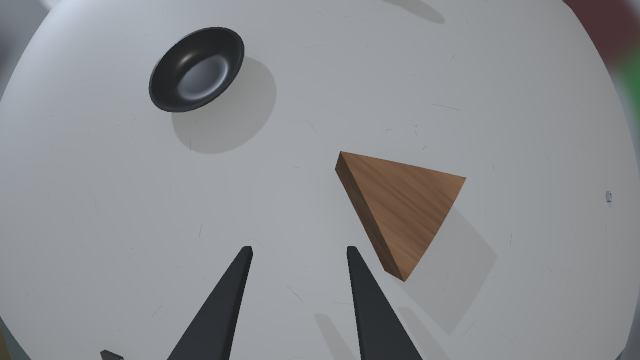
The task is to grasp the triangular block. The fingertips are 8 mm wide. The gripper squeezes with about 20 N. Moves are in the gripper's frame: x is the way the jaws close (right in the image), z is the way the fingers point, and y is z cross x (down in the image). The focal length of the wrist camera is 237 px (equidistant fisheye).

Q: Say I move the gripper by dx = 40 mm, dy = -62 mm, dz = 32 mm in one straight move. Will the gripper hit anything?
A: Yes.
